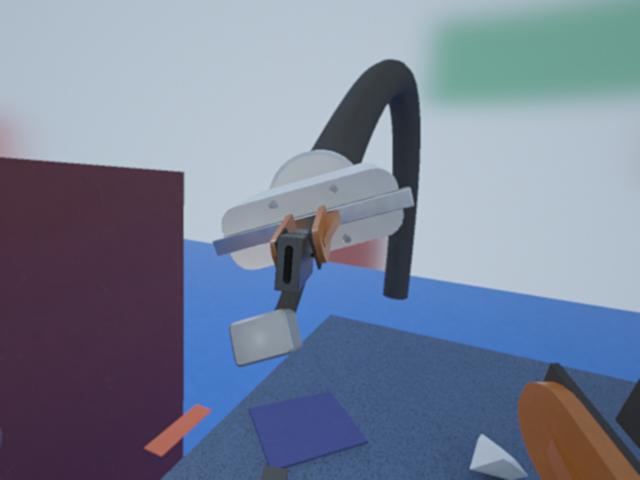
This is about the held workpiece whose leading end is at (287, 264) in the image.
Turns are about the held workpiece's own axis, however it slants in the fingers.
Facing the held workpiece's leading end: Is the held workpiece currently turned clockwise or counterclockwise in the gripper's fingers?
clockwise
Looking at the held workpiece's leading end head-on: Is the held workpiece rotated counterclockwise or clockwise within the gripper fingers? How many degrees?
19.4° clockwise
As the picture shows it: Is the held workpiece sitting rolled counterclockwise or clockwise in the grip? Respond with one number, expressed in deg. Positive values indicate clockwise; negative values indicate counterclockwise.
19.4
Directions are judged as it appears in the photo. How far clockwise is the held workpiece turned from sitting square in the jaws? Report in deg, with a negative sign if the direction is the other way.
19.4
